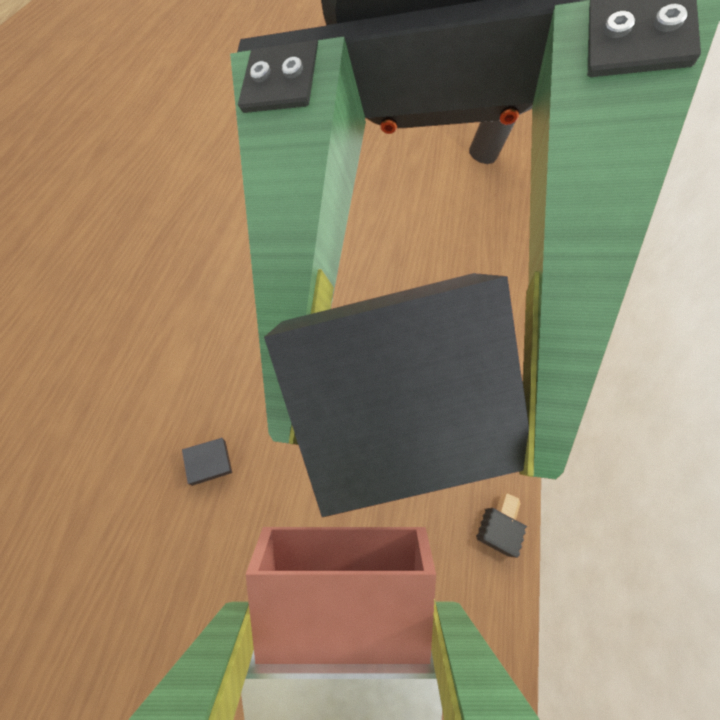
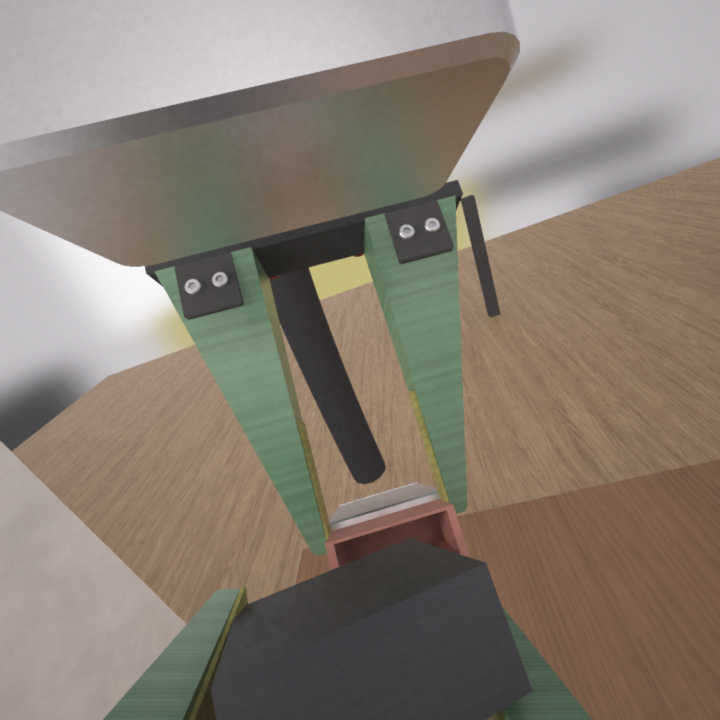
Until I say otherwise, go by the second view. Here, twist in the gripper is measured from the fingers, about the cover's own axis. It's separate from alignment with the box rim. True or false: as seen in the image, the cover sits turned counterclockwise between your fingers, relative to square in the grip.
True
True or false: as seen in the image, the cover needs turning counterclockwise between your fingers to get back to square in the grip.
False
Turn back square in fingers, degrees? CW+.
+17.4°
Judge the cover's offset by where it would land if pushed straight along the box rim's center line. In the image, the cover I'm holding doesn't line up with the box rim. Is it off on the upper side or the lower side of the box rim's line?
lower
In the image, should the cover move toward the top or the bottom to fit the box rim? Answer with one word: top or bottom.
top
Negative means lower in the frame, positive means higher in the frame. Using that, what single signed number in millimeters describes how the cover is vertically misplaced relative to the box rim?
-10 mm
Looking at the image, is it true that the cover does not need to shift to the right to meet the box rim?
No
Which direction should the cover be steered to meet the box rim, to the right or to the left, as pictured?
It should be steered to the right.
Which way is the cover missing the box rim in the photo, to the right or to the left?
It's missing it to the left.
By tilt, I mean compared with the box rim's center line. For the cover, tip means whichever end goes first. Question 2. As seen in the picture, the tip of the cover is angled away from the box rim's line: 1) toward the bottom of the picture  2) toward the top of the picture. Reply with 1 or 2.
1
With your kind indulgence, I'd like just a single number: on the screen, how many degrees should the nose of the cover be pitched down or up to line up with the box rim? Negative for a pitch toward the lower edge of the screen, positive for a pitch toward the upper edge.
+3.0°
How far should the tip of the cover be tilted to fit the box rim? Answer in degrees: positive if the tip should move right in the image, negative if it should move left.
+13.4°
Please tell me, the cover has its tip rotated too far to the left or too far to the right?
Too far to the left.
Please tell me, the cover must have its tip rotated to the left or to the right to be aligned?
To the right.
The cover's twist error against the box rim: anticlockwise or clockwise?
The twist error is anticlockwise.
